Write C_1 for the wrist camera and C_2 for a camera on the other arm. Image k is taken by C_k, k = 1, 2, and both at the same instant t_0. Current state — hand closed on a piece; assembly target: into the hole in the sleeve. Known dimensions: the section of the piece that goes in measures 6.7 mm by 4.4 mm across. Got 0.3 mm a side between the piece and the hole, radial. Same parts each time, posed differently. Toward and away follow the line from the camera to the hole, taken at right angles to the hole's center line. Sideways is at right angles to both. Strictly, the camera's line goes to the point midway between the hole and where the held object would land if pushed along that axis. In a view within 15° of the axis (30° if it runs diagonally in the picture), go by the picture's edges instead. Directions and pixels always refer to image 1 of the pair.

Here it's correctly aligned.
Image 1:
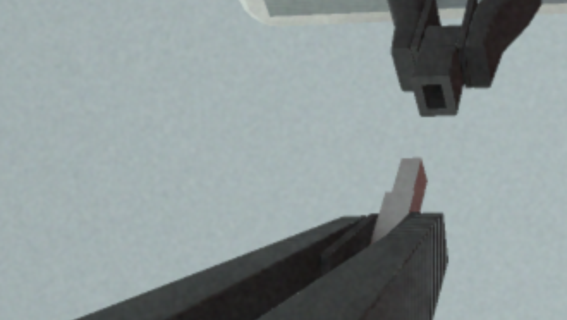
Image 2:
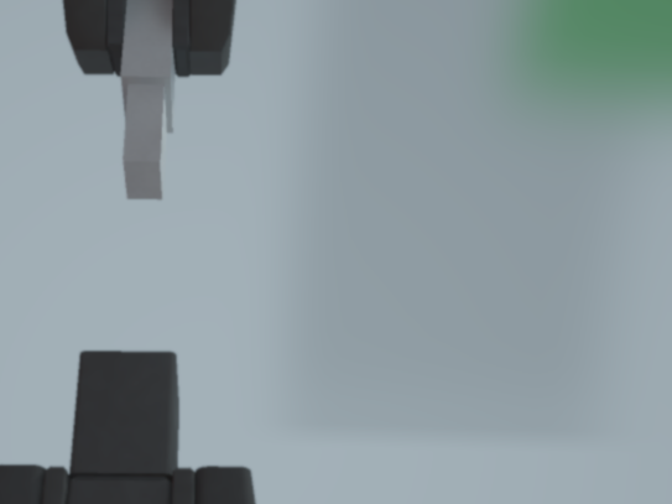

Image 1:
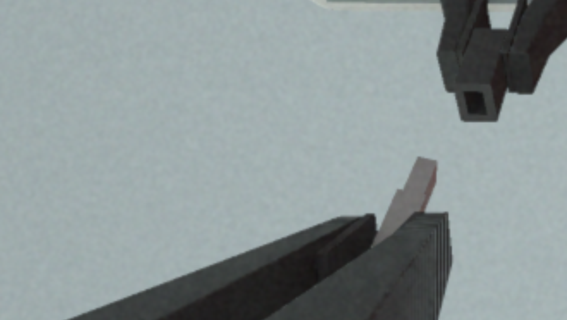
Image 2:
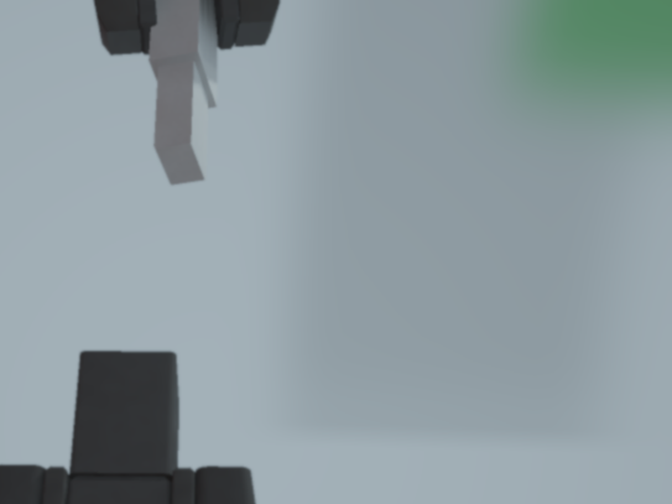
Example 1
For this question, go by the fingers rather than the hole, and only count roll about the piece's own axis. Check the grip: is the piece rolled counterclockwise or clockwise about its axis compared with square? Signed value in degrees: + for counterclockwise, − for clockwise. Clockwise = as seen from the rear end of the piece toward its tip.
-14
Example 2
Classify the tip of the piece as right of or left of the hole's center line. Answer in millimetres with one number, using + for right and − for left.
-5.3
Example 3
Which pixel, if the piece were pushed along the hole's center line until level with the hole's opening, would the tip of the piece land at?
(455, 93)

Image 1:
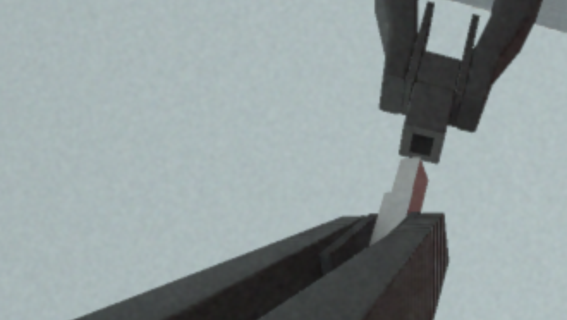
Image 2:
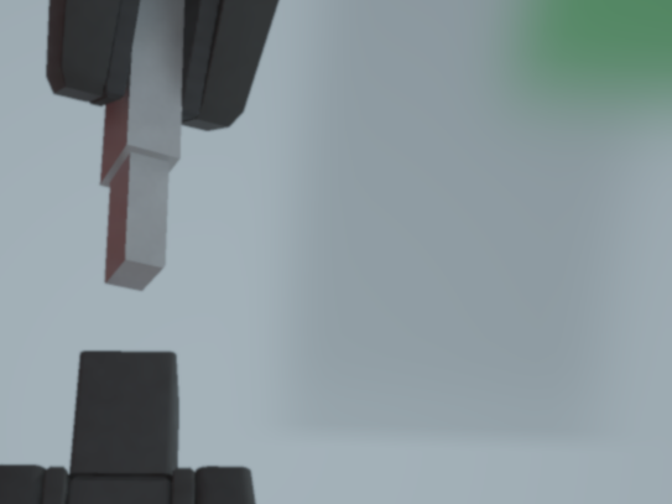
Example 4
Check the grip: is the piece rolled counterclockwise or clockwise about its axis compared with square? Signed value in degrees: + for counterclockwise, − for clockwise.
4
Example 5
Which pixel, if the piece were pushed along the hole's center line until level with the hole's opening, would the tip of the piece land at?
(423, 133)

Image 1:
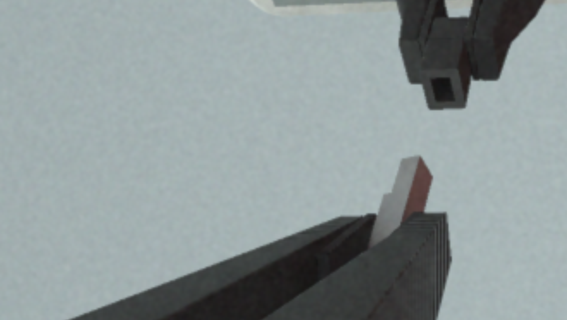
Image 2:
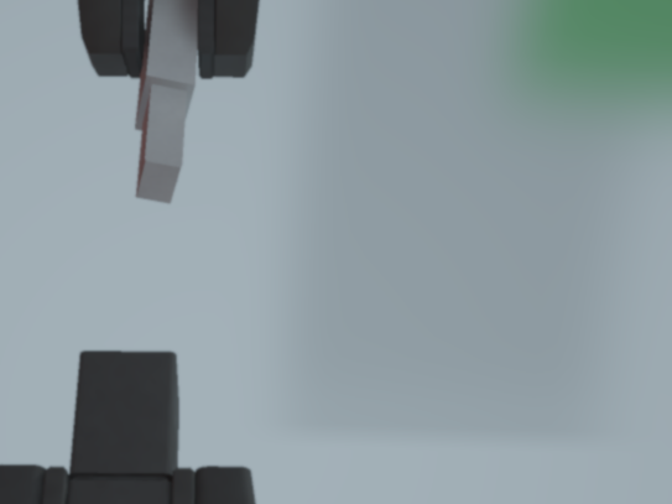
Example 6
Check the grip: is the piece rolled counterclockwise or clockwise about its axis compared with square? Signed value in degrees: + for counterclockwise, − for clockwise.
13
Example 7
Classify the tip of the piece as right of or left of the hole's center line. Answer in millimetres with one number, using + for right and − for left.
-1.3
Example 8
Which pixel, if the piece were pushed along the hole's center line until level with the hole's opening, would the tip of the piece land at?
(436, 92)

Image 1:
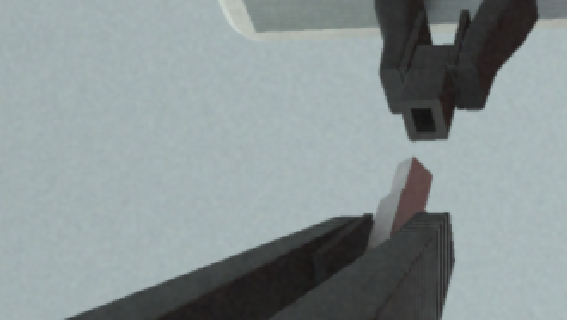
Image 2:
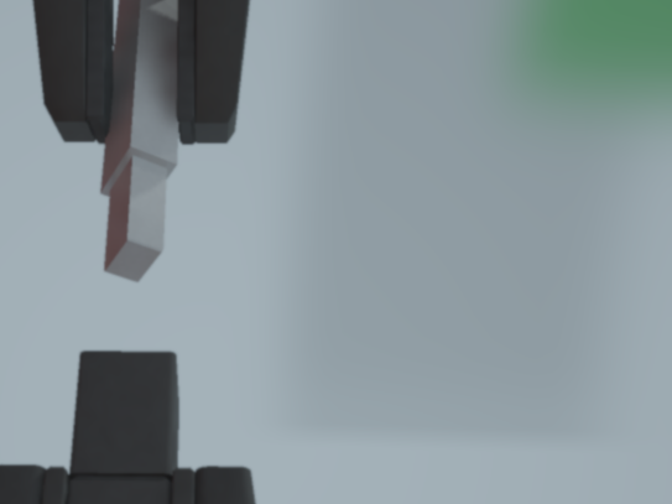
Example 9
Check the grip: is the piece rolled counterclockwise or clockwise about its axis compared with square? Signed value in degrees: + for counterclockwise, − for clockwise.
28
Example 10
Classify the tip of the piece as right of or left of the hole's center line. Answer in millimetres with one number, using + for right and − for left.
1.1
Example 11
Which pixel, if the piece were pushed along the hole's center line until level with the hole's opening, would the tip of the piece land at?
(427, 124)

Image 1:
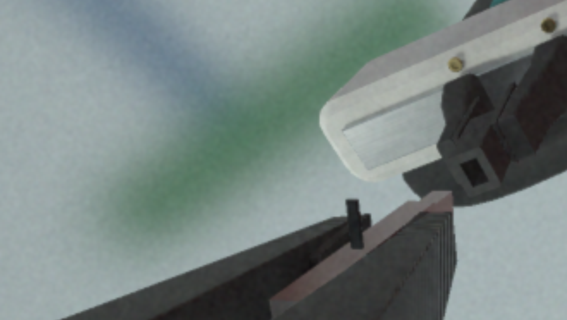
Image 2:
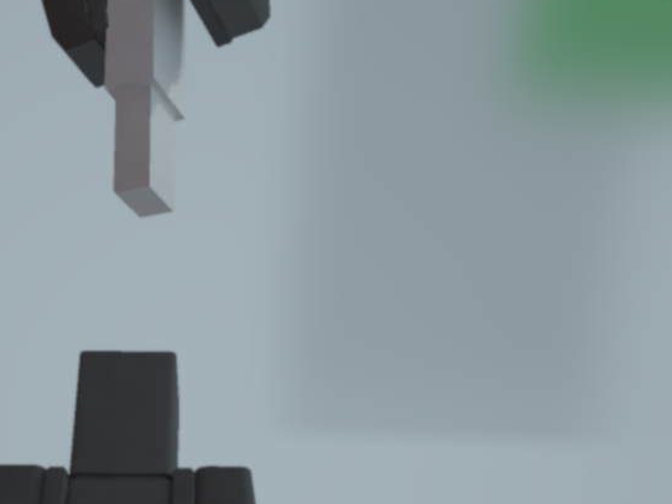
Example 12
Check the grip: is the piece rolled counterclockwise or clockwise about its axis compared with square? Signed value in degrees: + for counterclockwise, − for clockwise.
-2
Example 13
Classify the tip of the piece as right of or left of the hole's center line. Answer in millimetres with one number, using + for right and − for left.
-3.1
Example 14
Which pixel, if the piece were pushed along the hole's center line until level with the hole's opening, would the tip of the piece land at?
(465, 162)
